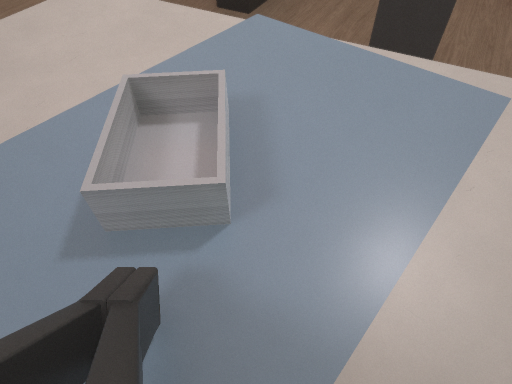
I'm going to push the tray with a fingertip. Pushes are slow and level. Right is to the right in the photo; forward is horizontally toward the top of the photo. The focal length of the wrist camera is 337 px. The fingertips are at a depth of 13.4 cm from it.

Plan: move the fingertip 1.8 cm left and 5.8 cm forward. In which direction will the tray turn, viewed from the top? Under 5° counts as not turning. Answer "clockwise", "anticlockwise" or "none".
clockwise

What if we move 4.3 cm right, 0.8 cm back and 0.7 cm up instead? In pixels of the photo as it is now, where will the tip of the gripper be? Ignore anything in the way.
[245, 308]

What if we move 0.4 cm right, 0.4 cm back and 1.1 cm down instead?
[153, 315]
